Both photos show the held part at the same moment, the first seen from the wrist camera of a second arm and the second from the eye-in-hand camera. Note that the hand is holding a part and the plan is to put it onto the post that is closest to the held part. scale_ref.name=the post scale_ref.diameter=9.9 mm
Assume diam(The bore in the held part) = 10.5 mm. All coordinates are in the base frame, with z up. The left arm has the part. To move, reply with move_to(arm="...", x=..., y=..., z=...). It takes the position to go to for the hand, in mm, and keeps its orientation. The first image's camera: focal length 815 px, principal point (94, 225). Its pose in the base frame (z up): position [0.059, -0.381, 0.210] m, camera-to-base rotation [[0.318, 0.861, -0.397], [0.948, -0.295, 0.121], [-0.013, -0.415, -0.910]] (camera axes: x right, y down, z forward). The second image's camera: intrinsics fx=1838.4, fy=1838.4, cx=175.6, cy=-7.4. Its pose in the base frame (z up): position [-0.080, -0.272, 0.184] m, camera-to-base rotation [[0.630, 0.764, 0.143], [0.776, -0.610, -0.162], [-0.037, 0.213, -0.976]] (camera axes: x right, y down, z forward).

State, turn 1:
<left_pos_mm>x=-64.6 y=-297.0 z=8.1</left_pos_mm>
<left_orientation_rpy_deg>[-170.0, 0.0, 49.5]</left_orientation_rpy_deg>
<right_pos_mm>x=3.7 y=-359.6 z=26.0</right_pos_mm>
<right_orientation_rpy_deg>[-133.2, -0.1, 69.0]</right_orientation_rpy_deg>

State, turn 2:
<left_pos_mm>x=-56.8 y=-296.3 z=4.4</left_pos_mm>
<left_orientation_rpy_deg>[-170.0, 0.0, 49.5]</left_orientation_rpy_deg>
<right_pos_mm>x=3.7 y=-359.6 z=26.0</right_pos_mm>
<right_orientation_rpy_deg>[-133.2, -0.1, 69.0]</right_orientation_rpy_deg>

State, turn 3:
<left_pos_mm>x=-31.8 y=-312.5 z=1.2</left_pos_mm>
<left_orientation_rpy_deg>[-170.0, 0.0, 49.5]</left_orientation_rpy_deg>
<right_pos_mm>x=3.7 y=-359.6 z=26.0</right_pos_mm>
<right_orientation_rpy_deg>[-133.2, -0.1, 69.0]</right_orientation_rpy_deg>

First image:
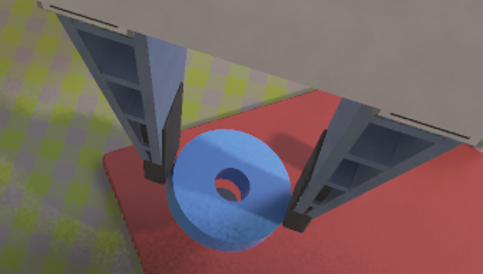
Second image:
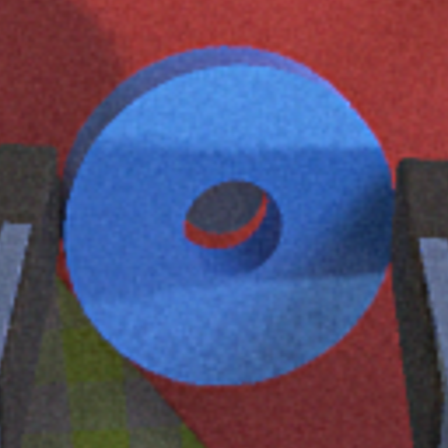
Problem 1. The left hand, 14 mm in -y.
move_to(arm="left", x=-31.8, y=-326.5, z=1.2)

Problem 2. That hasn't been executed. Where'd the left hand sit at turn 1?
x=-64.6 y=-297.0 z=8.1
